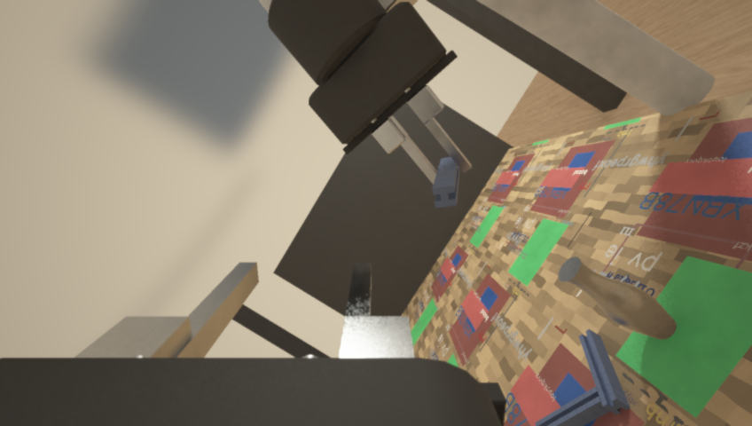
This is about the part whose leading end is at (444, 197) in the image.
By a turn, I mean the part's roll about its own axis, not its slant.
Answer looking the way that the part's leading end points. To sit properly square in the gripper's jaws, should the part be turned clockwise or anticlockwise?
Clockwise
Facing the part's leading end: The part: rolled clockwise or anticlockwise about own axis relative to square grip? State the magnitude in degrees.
29° clockwise
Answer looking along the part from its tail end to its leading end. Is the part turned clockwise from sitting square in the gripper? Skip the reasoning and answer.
No
